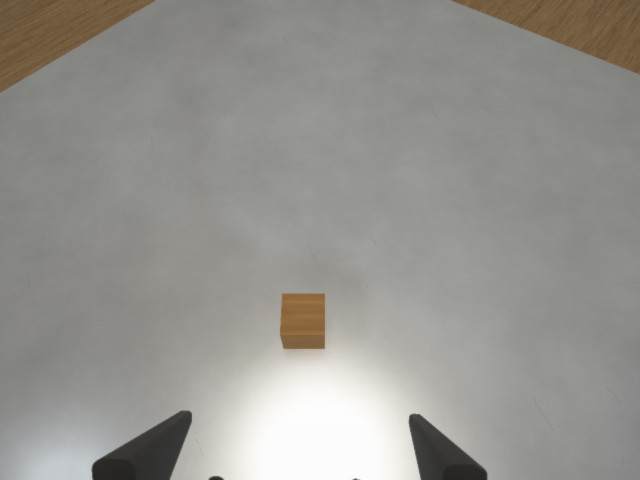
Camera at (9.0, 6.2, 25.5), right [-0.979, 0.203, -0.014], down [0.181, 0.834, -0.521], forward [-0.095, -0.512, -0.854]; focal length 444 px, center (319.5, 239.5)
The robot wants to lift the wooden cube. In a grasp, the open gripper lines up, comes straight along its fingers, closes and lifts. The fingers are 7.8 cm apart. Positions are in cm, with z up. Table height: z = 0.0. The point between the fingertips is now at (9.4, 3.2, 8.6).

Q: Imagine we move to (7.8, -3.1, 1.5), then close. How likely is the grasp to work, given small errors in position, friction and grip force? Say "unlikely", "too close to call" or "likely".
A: likely
